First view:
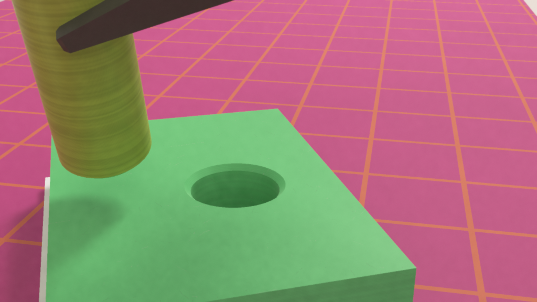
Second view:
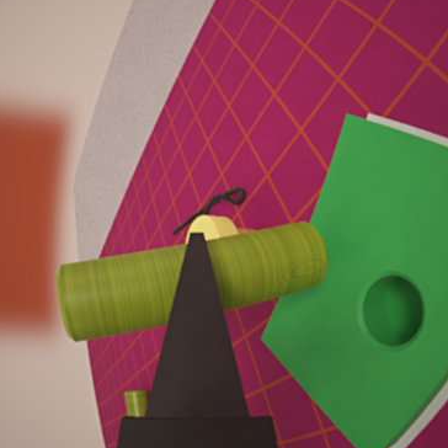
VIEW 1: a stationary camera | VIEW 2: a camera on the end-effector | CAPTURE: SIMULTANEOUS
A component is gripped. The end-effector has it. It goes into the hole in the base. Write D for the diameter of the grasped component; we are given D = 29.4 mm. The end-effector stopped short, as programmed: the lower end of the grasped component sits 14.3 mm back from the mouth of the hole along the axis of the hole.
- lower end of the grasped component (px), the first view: (106, 151)
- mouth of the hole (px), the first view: (235, 184)
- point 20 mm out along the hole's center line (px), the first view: (234, 128)
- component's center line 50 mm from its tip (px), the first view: (74, 13)
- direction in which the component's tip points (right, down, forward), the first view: [0.02, 0.75, 0.66]
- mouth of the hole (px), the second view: (389, 311)
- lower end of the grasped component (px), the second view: (310, 253)
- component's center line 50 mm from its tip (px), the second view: (204, 278)
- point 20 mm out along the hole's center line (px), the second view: (363, 319)
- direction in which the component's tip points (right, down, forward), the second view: [0.95, -0.14, 0.27]
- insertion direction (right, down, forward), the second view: [0.88, 0.08, 0.47]
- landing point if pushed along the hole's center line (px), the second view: (330, 253)
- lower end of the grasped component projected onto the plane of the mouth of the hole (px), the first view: (110, 191)
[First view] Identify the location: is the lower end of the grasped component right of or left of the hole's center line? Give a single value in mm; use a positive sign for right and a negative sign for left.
-41.3
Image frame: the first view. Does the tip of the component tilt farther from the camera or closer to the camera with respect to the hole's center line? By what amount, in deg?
farther, 17°
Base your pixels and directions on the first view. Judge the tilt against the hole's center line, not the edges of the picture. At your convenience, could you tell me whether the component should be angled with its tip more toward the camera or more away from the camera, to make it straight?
Toward
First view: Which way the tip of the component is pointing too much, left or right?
It points too much to the right.
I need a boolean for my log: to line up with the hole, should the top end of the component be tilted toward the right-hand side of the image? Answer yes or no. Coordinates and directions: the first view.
yes
